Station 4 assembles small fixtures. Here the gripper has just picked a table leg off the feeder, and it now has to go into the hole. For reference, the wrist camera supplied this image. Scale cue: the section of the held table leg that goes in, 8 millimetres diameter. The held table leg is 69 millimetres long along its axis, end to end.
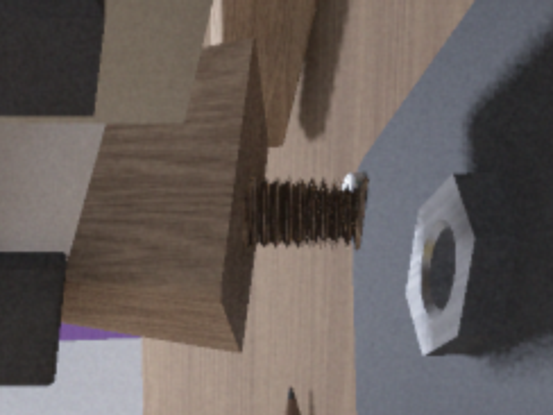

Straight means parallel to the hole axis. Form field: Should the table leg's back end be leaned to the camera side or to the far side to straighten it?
The back end should be leaned 16° to the camera side.
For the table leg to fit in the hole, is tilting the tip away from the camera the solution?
Yes
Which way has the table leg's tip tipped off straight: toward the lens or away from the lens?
Toward the lens, by 16°.
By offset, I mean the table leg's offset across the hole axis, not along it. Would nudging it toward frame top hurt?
Yes
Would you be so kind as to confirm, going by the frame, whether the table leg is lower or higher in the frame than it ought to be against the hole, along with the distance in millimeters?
Higher, 6.0 mm
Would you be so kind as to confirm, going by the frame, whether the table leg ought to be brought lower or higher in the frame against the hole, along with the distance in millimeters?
Lower, 6.0 mm
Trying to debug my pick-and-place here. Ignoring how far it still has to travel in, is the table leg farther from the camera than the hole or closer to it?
Farther
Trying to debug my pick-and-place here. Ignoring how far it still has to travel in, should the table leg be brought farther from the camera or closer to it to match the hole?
Closer
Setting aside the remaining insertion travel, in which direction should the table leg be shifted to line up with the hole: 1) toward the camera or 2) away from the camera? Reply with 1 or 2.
1
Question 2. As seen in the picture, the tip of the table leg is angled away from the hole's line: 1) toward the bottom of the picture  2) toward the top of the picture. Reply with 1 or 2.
1
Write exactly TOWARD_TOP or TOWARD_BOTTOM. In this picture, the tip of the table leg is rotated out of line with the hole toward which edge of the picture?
TOWARD_BOTTOM
